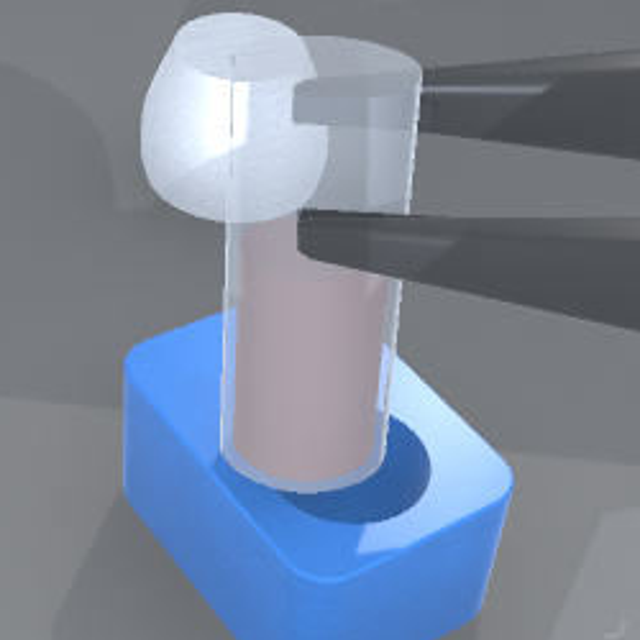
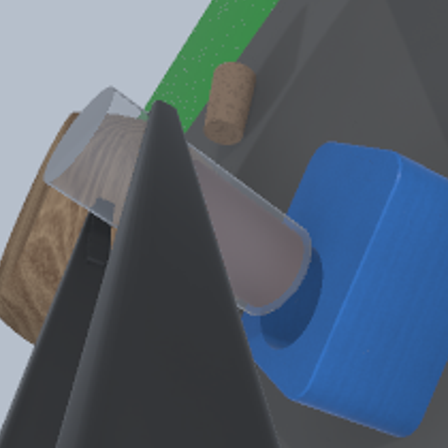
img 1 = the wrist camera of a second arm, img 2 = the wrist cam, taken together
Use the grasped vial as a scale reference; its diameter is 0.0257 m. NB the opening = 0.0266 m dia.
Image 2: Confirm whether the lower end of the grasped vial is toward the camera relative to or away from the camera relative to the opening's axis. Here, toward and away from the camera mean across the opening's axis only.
Away
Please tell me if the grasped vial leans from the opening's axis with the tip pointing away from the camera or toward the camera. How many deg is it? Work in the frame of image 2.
Away, 6.8°
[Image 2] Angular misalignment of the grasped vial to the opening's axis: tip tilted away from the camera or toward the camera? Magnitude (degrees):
Away, 6.8°
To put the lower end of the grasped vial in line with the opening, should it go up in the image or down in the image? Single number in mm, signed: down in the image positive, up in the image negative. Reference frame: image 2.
4.4
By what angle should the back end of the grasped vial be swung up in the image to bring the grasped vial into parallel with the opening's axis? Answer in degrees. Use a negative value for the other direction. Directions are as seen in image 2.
-10.3
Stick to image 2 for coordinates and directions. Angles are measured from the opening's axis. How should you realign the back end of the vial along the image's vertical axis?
Tilt it down
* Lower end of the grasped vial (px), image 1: (302, 449)
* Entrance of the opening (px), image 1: (348, 461)
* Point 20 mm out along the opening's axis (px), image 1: (362, 368)
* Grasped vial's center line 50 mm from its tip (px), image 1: (321, 148)
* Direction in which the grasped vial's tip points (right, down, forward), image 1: [-0.07, 0.86, 0.51]
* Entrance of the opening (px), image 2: (289, 295)
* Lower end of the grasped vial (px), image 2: (276, 270)
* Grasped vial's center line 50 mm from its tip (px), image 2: (121, 163)
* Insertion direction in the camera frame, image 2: [0.87, 0.40, 0.28]
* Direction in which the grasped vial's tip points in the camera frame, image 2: [0.75, 0.56, 0.36]
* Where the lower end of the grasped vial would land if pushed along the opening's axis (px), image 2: (285, 274)
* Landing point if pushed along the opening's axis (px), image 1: (301, 461)
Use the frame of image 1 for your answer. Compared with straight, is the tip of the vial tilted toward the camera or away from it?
The tip is tilted 12.0° toward the camera.
